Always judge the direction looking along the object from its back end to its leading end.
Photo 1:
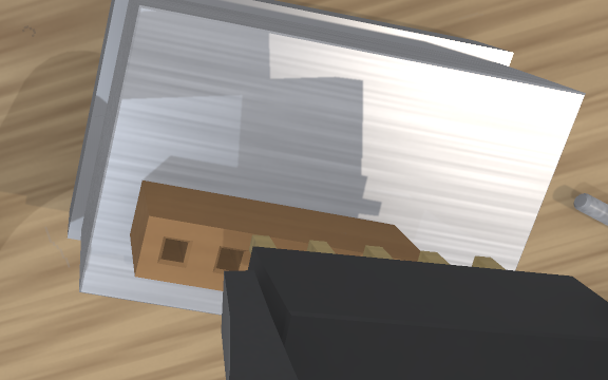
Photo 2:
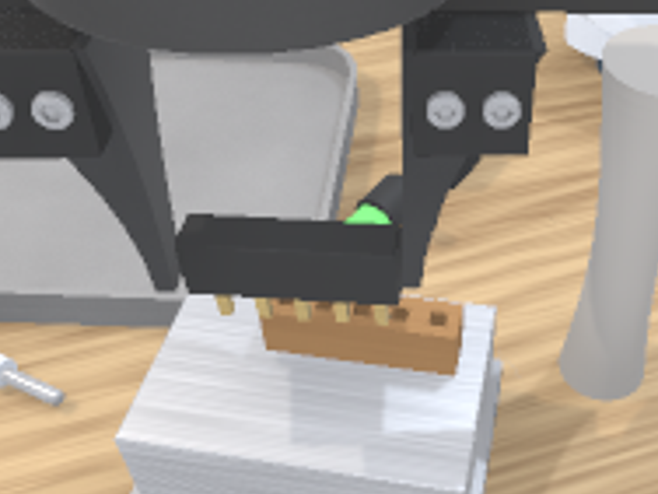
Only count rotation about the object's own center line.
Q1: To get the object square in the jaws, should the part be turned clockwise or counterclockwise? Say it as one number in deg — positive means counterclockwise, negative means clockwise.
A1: 9
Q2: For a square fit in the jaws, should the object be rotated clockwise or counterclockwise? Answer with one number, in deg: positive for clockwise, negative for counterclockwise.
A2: -9
